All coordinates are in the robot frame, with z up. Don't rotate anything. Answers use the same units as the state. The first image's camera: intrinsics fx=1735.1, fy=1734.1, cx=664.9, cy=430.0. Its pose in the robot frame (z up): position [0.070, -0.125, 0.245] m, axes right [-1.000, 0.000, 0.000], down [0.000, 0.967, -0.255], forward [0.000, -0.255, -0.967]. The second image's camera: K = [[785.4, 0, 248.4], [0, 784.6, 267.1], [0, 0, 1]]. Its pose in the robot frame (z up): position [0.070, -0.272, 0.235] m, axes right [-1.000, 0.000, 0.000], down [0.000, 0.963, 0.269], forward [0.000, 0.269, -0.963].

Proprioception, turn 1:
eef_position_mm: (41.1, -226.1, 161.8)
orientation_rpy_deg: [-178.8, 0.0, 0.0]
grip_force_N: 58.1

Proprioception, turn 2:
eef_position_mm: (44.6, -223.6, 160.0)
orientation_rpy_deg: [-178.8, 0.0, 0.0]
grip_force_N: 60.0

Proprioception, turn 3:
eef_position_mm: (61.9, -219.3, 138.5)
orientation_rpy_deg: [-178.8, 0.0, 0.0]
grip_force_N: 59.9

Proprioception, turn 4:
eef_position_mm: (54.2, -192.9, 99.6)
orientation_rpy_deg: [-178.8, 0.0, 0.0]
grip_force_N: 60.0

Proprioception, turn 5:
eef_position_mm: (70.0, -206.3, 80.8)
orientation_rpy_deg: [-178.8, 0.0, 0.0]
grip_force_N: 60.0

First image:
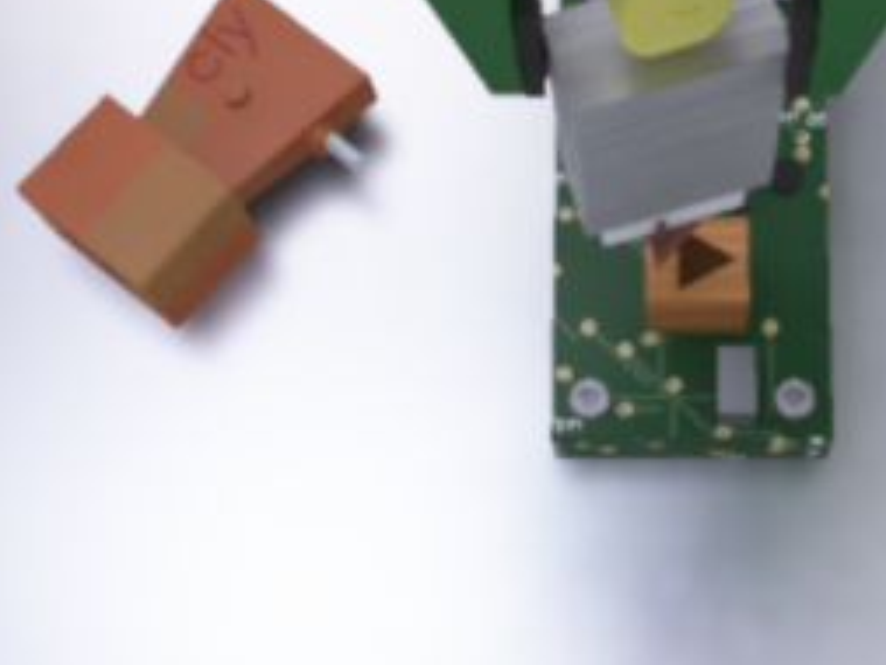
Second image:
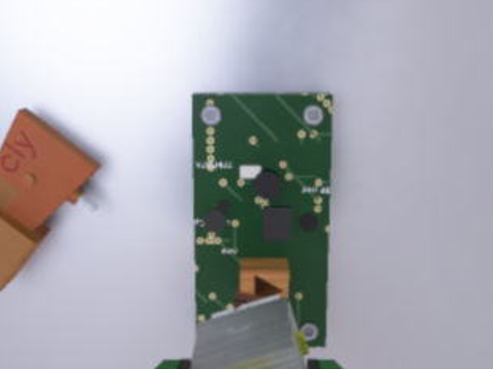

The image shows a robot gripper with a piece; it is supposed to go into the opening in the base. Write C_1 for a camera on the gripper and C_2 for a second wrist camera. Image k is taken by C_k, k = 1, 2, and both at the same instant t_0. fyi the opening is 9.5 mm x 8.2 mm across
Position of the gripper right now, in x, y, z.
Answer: (70.0, -206.3, 80.8)
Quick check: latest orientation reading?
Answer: [-178.8, 0.0, 0.0]
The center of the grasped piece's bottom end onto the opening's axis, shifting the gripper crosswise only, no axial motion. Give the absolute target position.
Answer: (65.7, -206.6, 80.8)
